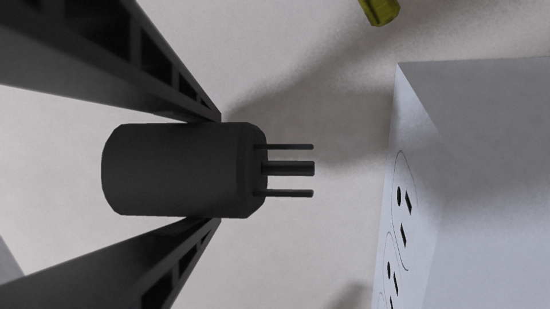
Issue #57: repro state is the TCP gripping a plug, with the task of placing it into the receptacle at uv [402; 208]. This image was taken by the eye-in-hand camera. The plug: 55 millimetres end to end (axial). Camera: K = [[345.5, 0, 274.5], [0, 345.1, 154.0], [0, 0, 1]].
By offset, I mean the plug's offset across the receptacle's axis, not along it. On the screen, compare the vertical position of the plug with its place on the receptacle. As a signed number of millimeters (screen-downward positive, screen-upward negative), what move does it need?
+11.1 mm
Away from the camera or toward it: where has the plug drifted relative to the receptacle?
Toward it
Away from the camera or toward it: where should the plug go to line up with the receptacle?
Away from it
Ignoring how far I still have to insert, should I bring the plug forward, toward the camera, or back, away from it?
I should bring it back.
